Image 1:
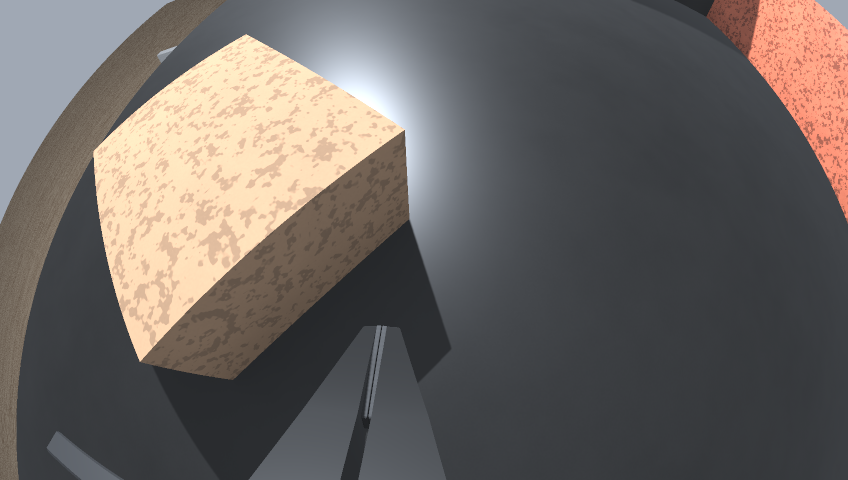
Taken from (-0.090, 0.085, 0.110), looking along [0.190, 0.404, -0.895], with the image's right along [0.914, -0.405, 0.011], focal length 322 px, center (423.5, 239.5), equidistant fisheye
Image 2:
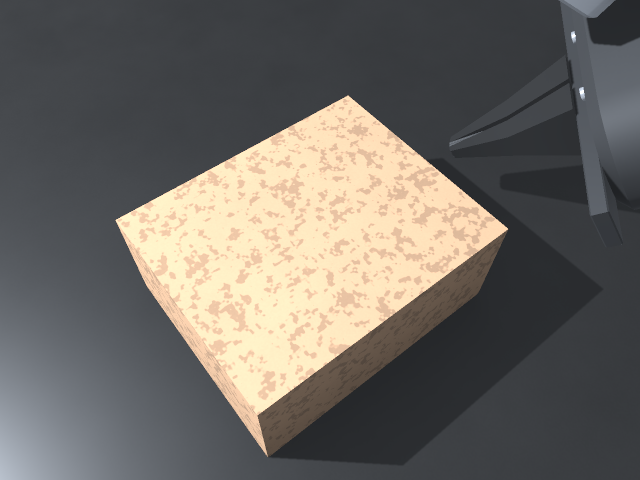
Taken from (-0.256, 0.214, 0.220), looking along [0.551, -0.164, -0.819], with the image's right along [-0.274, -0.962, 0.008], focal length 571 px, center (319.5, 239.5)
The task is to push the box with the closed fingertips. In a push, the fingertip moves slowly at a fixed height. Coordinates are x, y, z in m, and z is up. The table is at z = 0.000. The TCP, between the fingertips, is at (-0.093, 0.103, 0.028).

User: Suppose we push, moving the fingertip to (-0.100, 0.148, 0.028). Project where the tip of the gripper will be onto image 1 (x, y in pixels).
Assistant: (311, 203)

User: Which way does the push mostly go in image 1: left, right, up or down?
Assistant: up

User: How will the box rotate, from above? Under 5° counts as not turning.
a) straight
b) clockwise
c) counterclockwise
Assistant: c

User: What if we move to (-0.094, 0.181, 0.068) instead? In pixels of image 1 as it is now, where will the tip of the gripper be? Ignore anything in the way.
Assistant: (279, 42)

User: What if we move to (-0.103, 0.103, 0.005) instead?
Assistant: (363, 355)
